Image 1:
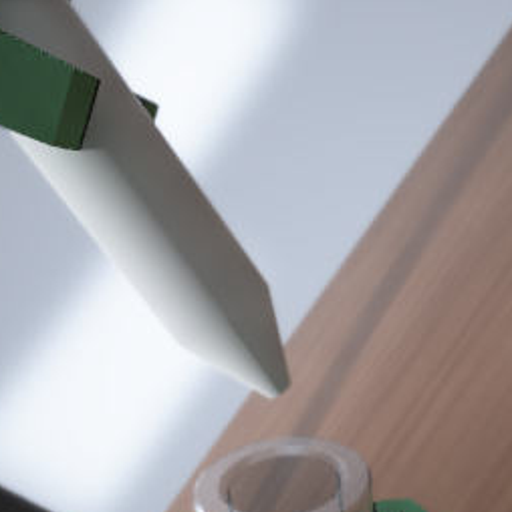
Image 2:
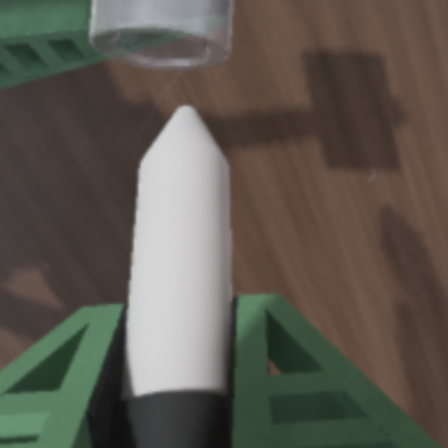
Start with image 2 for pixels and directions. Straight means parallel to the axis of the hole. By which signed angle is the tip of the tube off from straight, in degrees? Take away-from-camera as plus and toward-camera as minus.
+31°

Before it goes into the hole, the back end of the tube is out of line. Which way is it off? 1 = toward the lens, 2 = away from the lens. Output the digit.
1

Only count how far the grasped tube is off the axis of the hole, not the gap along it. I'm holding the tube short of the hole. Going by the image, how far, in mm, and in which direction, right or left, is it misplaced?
4.2 mm, right

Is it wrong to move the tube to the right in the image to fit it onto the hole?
Yes
